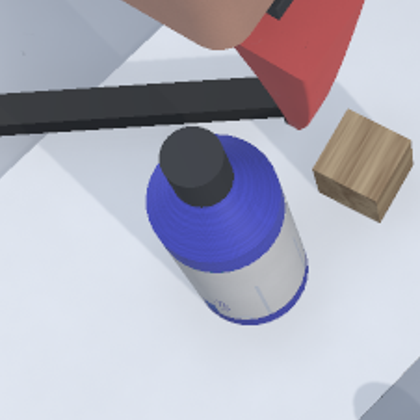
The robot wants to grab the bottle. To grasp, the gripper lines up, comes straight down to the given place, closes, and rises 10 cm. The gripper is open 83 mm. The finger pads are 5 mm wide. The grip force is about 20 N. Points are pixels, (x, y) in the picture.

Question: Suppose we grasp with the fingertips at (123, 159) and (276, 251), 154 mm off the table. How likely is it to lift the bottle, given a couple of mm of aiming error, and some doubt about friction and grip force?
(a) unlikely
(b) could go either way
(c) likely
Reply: b
